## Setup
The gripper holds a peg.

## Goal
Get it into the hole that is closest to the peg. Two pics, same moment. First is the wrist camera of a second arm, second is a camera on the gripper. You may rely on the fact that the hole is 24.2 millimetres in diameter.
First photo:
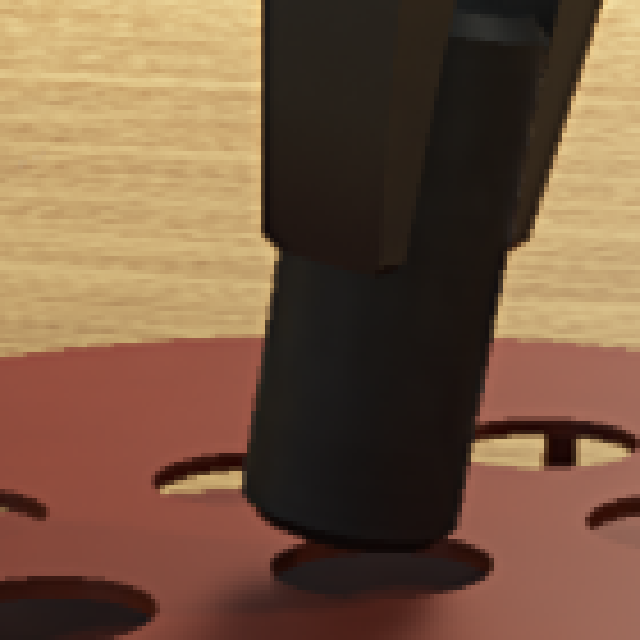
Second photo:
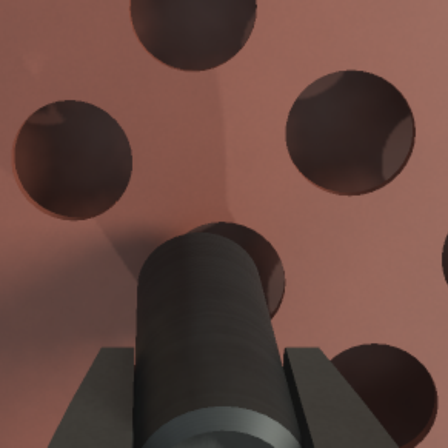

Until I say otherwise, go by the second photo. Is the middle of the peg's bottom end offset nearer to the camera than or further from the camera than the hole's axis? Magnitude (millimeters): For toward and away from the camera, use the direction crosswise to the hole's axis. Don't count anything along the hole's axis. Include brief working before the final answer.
The second photo: leading end at (198, 283), hole at (223, 281)
The first photo: leading end at (346, 524), hole at (382, 564)
Let g be the gap along the axis, d the offset away from the second photo's camera, and s the offset to the right in the second photo
s ≈ -4.8 mm
In the second photo it looks 0.5 mm out along the axis: 0.35 g + 0.93 d + 0.04 s = 0.5
In the first photo it looks 4.3 mm out along the axis: 0.96 g - 0.15 d + 0.25 s = 4.3
Solving: g = 5.5 mm, d = -1.3 mm
Answer: Nearer, 1.3 mm
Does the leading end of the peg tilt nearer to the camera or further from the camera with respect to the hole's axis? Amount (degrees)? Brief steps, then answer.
If it were straight, the peg would be seen about 21° from end-on
It's seen about 30° from end-on
Its back end leans 30 - 21 = 9° further from the camera, so its leading end points nearer to the camera
Answer: Nearer, 9°
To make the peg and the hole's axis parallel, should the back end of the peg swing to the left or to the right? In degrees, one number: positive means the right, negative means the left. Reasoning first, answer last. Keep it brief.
Leading end at (198, 283)
30 mm back along its center line: (209, 381)
If it were straight, that would be at (190, 354)
The difference has a component of 19.9 px to the right
At about 6.49 px/mm, that's 19.9 / 6.49 = 3.1 mm
Its back end leans asin(3.1 / 30) = 6° that way, so its leading end points to the left
Answer: -6
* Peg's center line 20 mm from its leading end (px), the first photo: (378, 336)
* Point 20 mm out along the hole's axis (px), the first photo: (380, 379)
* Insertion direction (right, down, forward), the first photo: [0.01, 0.90, 0.44]
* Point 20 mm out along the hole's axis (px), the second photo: (222, 323)
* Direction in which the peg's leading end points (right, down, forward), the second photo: [0.00, -0.27, 0.96]
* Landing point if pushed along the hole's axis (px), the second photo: (199, 273)
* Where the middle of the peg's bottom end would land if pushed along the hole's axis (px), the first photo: (347, 574)
